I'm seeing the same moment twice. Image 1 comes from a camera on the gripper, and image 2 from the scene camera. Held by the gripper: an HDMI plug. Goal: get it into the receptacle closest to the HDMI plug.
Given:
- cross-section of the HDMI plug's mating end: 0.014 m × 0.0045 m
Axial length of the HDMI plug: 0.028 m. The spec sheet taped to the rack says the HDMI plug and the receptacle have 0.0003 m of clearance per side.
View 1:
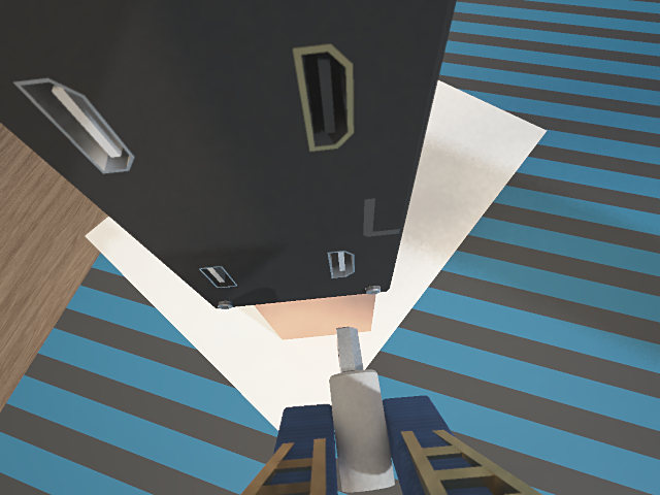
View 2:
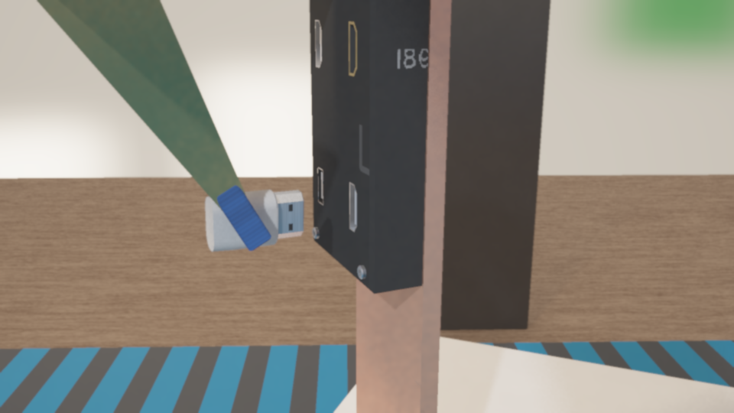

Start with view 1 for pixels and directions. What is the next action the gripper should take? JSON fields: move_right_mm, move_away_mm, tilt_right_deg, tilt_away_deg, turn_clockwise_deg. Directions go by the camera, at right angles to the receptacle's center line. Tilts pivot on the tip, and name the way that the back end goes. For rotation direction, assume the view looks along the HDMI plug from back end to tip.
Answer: {"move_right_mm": 0.7, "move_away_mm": -0.2, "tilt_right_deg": -2, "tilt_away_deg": 1, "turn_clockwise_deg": -3}
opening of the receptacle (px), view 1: (342, 264)
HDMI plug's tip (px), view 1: (346, 334)
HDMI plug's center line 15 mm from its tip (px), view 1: (356, 407)
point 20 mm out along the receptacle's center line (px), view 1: (351, 348)
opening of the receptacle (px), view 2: (353, 207)
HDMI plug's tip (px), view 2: (301, 213)
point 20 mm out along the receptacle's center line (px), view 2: (292, 214)
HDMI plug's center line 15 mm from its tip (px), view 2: (254, 219)
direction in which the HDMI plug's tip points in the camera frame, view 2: [0.90, -0.10, 0.42]
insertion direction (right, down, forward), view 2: [0.92, -0.11, 0.38]
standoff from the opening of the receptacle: 17.0 mm
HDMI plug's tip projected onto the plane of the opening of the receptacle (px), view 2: (352, 207)
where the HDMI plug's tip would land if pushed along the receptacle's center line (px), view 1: (339, 265)
